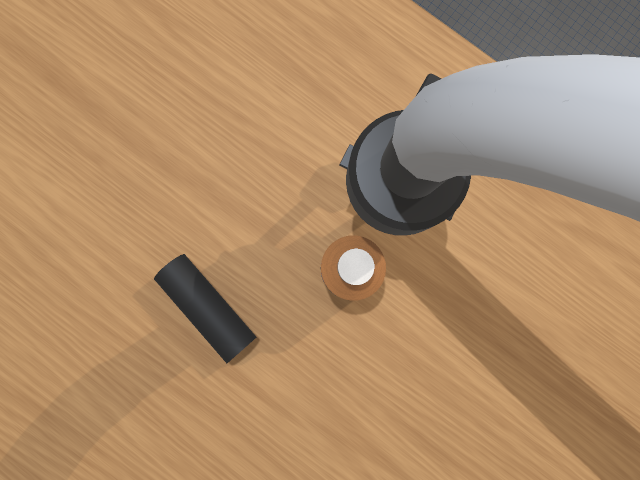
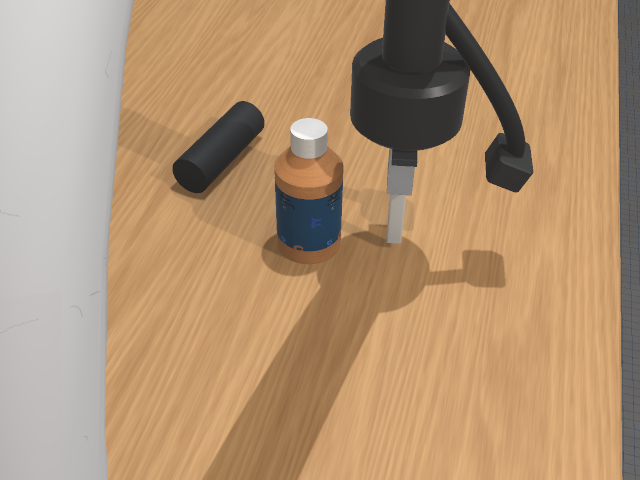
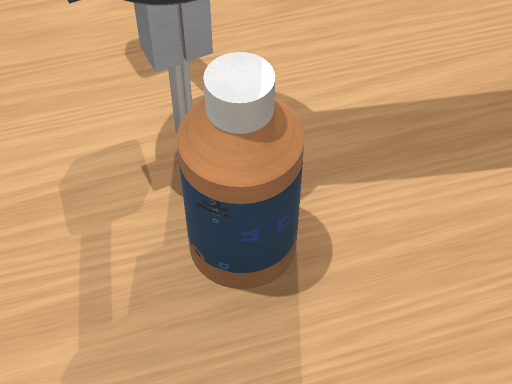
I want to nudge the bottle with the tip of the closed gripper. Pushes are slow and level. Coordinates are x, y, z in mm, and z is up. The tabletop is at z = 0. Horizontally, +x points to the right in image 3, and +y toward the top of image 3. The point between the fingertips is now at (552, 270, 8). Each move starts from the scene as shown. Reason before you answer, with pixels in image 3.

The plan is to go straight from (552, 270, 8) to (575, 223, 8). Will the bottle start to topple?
Center of mass: (241, 183)
Path: (185, 135) to (226, 205)
The push is 8 mm up, and the edge of the base is 27 mm past the center of mass.
Tipping takes table friction over about 3.4, and most tables have less.
Answer: No

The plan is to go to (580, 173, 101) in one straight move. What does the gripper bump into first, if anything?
Path of the gripper's tip: (185, 135) to (228, 169)
Height above the table: 8 mm to 101 mm
After 54 mm, a finger hits the bottle at (205, 98).
Answer: The bottle
